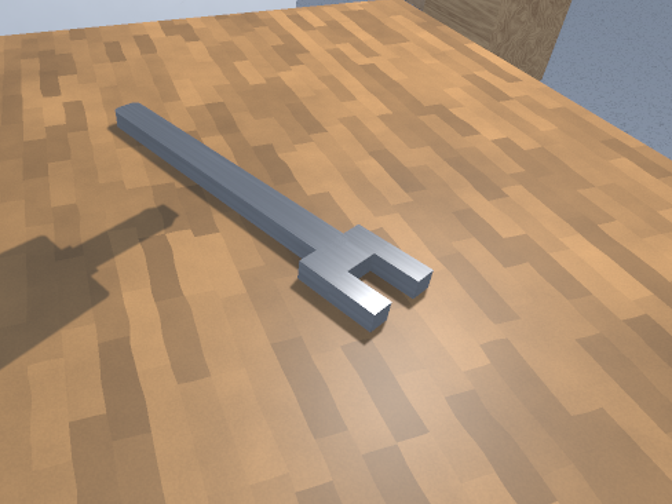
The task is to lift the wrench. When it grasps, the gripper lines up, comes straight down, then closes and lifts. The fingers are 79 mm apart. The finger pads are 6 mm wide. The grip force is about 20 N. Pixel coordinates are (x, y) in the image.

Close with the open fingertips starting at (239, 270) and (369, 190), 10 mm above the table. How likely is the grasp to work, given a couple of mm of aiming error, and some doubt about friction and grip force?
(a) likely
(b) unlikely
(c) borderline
c
